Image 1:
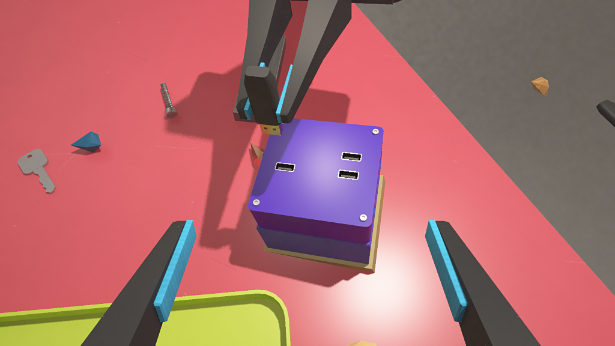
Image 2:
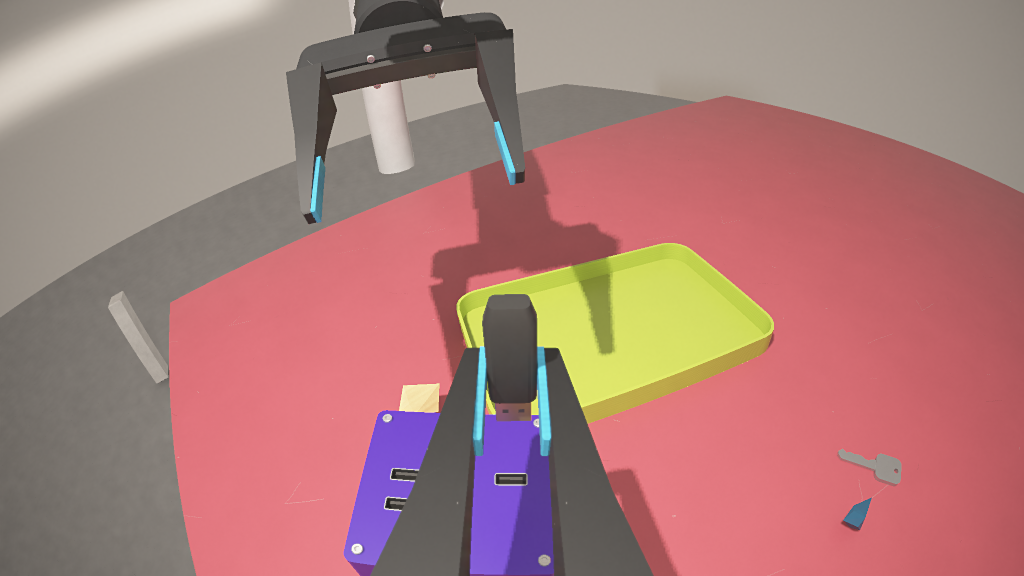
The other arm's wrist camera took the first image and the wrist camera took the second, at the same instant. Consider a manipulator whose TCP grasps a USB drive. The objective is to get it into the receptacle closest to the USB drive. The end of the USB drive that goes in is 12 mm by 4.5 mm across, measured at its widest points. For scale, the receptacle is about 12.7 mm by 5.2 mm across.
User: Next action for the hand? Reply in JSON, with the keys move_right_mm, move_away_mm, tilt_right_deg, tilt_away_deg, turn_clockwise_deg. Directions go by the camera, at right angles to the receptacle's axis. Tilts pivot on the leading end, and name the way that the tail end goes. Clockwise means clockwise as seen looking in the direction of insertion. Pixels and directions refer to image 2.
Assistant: {"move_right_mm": -0.6, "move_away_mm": -0.7, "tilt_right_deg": 2, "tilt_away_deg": 0, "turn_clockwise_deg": 0}
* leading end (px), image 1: [272, 131]
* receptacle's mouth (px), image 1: [285, 167]
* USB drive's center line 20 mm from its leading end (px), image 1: [267, 109]
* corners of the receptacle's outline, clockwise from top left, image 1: [277, 162], [294, 164], [293, 171], [275, 169]
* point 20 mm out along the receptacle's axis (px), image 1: [280, 150]
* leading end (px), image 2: [514, 416]
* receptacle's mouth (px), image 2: [511, 479]
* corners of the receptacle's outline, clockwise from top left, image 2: [495, 473], [526, 474], [526, 484], [495, 484]
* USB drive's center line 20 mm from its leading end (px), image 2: [512, 376]
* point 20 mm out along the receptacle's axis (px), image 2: [511, 452]
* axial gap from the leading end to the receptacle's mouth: 41.4 mm
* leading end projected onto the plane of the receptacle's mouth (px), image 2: [512, 477]
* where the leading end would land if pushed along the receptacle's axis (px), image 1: [283, 167]
